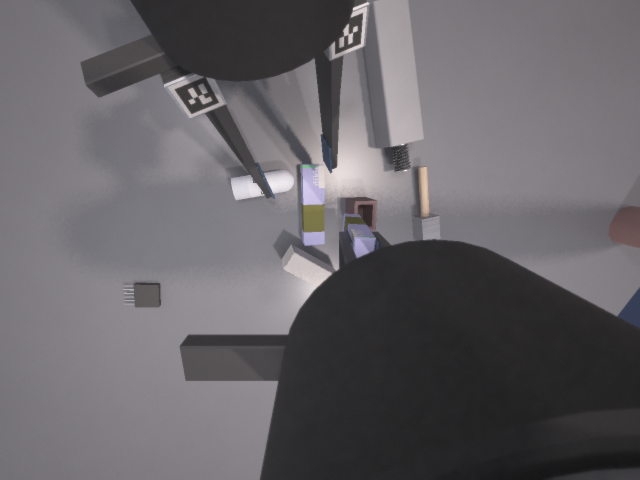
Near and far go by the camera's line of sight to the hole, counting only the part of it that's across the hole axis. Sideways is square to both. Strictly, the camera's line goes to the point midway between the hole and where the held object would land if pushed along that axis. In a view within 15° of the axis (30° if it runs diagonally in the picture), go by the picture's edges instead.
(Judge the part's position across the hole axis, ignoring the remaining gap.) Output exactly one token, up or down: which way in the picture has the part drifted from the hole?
down
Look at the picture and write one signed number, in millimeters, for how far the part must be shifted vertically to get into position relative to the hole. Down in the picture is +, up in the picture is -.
-13.0 mm
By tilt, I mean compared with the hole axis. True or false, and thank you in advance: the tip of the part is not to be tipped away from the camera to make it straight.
True
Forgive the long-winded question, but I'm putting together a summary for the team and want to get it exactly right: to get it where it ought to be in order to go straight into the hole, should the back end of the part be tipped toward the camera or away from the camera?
Away
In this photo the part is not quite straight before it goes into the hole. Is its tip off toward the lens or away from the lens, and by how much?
Away from the lens, 9°
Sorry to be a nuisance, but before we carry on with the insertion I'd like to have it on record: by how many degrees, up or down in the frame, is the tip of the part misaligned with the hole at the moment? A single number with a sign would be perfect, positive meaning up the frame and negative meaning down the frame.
+7°
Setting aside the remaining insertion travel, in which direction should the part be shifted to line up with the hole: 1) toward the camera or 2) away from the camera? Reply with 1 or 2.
2
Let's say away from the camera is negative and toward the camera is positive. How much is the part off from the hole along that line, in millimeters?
+11.1 mm
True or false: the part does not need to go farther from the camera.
False
